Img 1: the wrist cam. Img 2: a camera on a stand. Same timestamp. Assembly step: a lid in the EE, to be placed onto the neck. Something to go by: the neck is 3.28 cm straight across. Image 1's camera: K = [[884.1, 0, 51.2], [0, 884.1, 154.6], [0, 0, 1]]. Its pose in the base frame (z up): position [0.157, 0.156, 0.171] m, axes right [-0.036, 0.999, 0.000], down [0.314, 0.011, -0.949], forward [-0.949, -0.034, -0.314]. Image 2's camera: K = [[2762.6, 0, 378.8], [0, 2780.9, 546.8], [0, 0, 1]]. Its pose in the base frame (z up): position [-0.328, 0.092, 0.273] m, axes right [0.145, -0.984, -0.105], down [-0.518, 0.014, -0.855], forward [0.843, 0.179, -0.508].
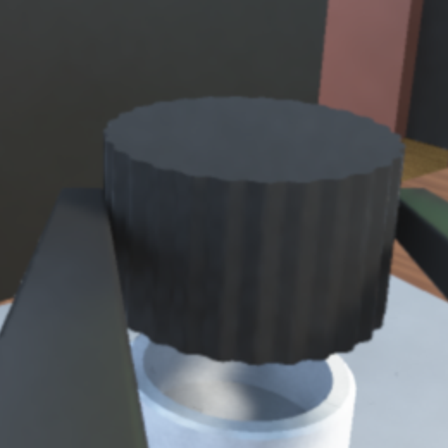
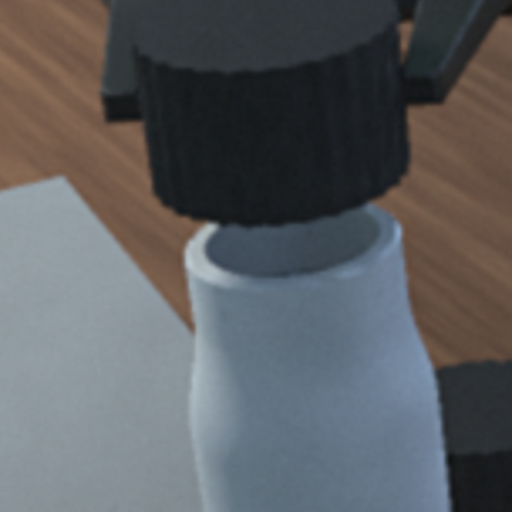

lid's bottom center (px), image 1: (240,291)
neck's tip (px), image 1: (236,365)
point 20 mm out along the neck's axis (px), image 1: (245,237)
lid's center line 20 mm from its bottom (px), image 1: (247,157)
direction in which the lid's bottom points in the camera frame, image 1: [0.01, 0.95, 0.31]
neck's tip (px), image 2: (292,239)
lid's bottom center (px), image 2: (281,172)
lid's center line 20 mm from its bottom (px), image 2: (266,44)
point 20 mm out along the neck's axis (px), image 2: (275,114)
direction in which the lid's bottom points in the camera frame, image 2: [0.09, 0.86, 0.51]
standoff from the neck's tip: 11.2 mm
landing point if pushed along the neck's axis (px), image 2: (290,242)
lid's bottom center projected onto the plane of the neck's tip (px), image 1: (234,361)
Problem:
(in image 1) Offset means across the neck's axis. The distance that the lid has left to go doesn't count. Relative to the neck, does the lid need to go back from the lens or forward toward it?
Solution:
Forward toward the lens, 1.1 mm.
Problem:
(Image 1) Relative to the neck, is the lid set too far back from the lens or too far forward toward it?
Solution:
Too far back from the lens, 1.1 mm.
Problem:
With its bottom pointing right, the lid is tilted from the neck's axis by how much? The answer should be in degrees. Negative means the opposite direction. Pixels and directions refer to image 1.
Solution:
1
